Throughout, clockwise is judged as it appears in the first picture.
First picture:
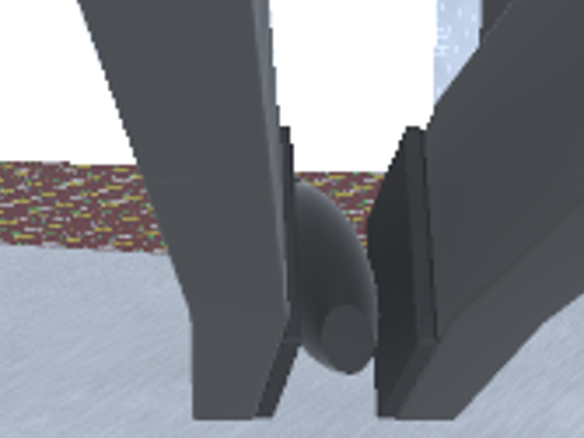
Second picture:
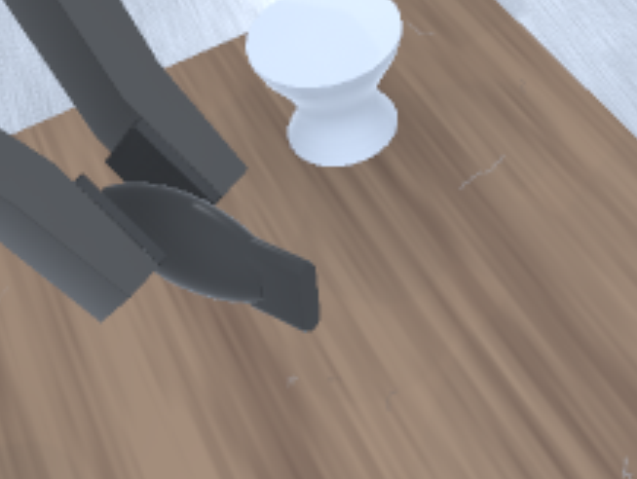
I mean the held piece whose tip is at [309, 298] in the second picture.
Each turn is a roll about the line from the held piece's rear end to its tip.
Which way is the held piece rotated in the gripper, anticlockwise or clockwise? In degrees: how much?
19° anticlockwise
